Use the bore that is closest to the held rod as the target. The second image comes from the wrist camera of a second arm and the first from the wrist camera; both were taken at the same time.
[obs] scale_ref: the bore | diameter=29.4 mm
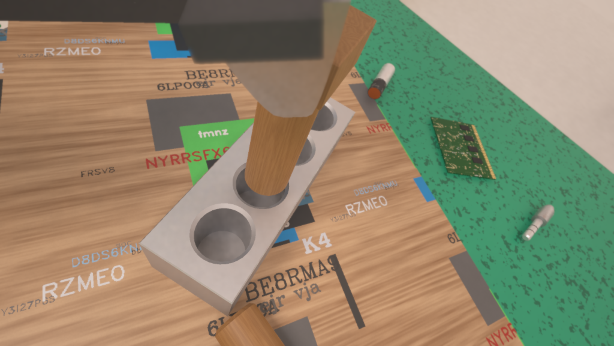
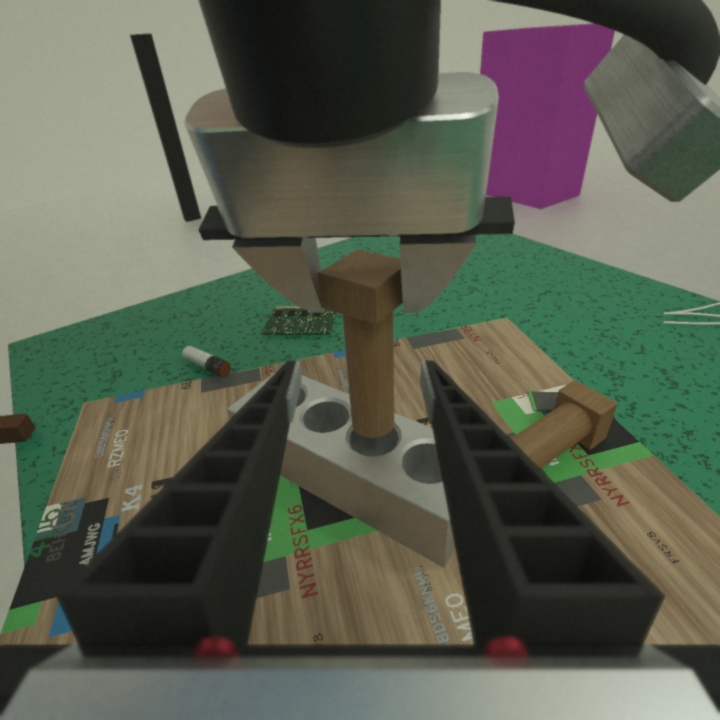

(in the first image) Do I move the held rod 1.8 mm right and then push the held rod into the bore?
No. That move goes the wrong way. Shift the held rod 1.8 mm left. Then slide it straight in.
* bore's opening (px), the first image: (261, 183)
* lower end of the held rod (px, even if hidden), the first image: (266, 177)
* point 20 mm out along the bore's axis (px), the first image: (266, 164)
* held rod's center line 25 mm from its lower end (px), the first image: (273, 153)
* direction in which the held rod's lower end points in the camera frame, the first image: [-0.26, 0.51, 0.82]
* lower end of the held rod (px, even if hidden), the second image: (373, 424)
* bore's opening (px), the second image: (373, 435)
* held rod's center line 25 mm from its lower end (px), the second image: (371, 392)
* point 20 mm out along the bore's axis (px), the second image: (371, 410)
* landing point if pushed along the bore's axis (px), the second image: (373, 433)
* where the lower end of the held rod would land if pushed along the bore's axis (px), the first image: (264, 183)
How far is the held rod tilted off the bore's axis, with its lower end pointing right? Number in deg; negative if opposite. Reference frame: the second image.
-1
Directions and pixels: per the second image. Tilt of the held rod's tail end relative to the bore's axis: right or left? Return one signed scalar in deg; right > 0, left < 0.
1
